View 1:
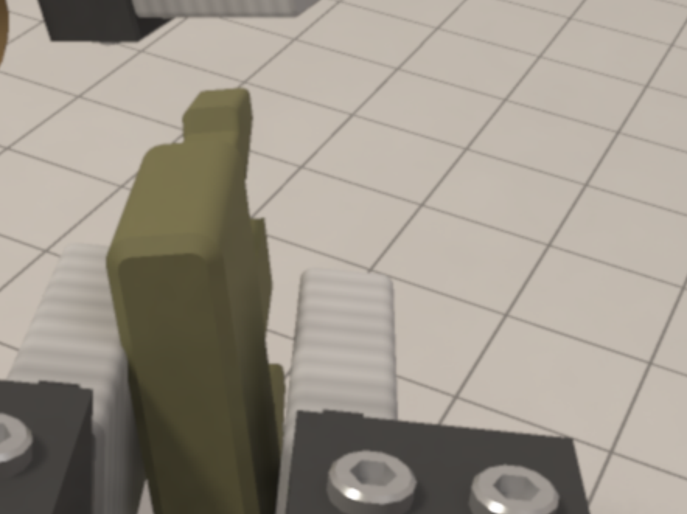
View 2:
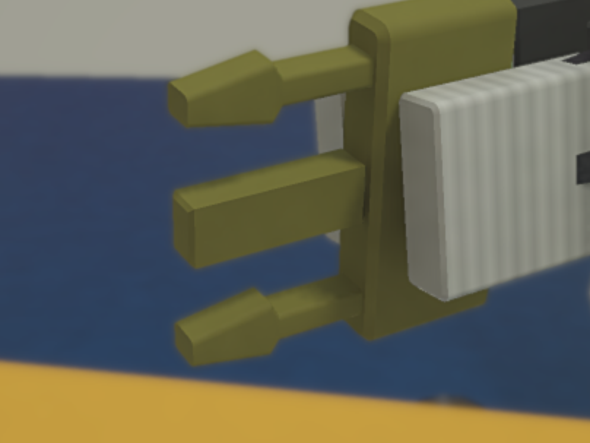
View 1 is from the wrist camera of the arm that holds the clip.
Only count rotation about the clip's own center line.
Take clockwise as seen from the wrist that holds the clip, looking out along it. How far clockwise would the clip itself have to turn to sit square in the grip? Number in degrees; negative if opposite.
11
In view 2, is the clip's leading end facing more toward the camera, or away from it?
Toward
